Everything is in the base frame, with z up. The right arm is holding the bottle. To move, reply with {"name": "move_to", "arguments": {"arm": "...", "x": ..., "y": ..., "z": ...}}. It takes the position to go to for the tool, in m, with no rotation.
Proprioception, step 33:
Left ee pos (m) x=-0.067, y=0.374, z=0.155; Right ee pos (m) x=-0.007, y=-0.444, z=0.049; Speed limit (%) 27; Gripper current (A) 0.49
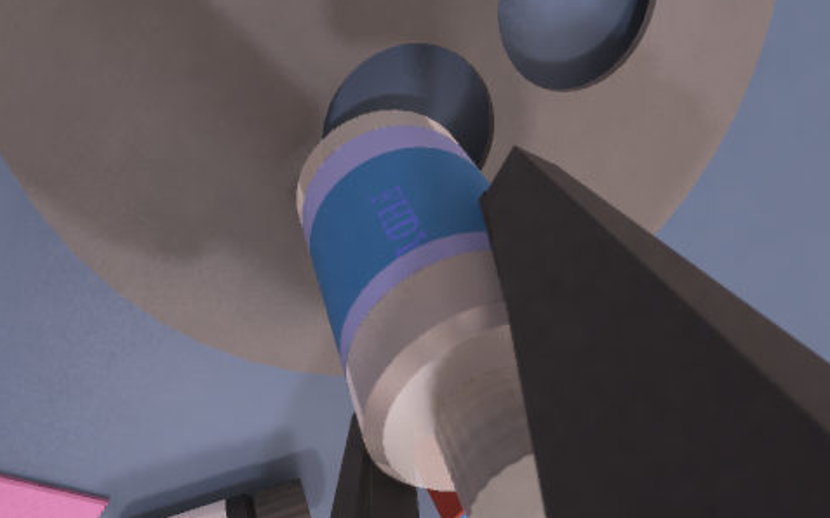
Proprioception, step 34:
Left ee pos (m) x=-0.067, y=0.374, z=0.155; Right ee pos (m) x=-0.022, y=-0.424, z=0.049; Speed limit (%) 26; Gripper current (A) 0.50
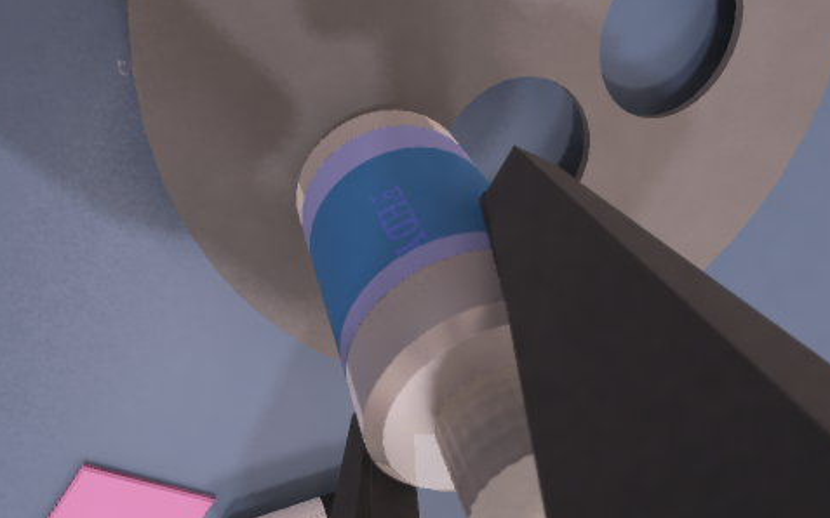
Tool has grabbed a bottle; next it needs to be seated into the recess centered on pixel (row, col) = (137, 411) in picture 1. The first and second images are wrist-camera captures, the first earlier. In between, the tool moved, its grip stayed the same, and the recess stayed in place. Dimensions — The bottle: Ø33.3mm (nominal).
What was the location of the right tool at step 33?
x=-0.007, y=-0.444, z=0.049
